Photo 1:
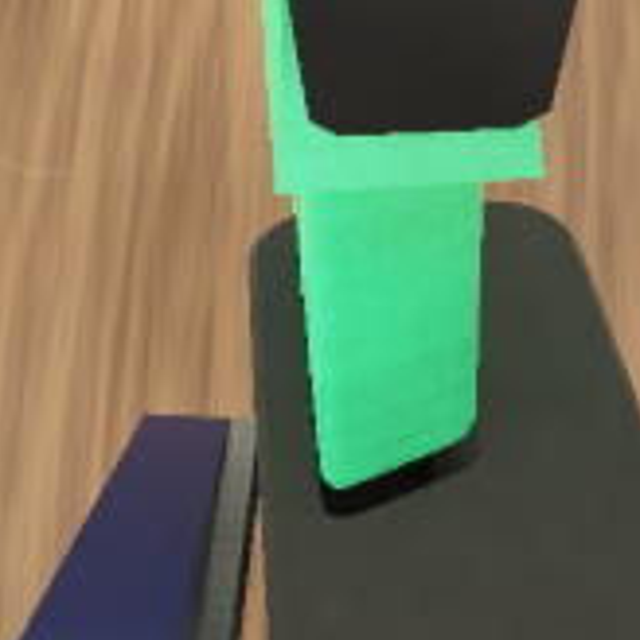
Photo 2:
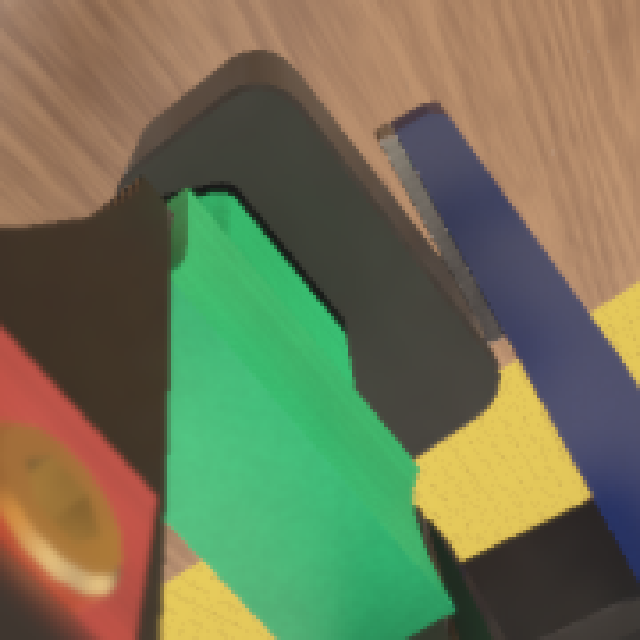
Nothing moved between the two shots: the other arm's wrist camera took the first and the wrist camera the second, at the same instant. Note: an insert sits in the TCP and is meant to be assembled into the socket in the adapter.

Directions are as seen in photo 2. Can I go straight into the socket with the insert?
Yes. It's lined up and straight, so guide it straight in.
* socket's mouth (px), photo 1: (382, 354)
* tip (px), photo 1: (380, 335)
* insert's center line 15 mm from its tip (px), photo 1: (377, 137)
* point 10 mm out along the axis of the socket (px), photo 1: (382, 229)
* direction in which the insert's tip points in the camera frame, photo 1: [-0.01, 0.89, 0.46]
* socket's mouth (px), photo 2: (257, 282)
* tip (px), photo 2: (256, 288)
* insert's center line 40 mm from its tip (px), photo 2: (252, 465)
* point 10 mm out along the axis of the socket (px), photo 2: (257, 314)
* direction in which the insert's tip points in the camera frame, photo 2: [0.01, -0.37, 0.93]
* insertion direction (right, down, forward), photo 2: [0.01, -0.36, 0.93]
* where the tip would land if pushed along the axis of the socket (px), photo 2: (256, 283)
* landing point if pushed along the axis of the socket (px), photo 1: (380, 355)

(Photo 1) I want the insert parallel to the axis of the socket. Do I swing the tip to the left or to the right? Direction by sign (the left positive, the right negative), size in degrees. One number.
1
